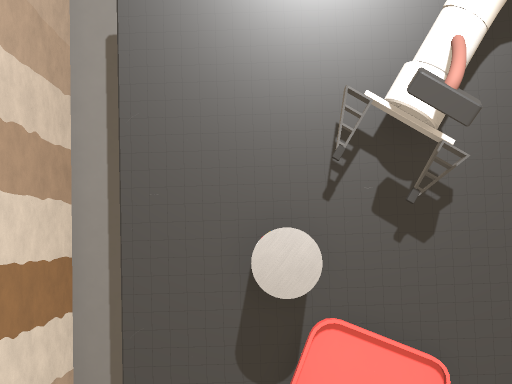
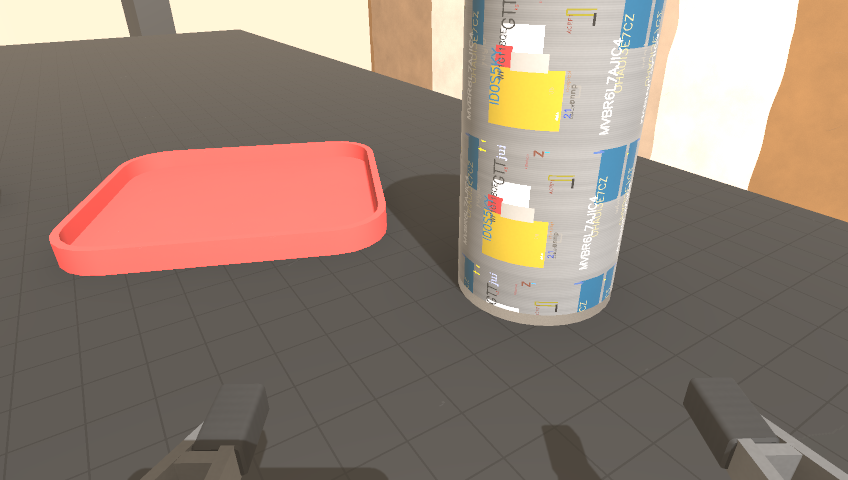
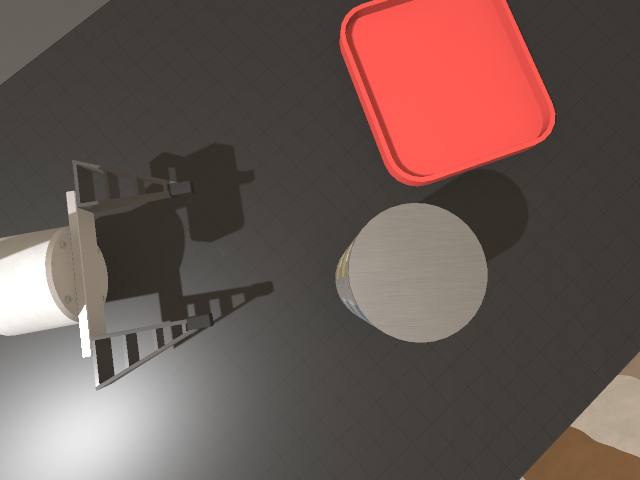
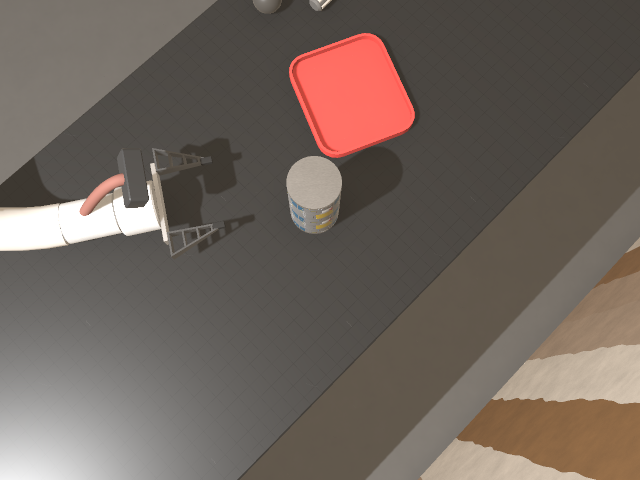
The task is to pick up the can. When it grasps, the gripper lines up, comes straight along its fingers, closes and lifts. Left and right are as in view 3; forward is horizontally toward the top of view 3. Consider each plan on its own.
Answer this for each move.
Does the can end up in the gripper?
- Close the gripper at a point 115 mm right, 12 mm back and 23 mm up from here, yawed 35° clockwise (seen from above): Yes
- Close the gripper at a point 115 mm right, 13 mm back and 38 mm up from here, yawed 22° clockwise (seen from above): Yes
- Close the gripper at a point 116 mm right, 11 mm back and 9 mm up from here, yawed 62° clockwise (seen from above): Yes
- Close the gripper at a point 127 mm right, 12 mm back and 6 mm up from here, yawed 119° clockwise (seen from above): Yes
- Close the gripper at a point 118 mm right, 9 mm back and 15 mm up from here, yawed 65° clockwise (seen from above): Yes
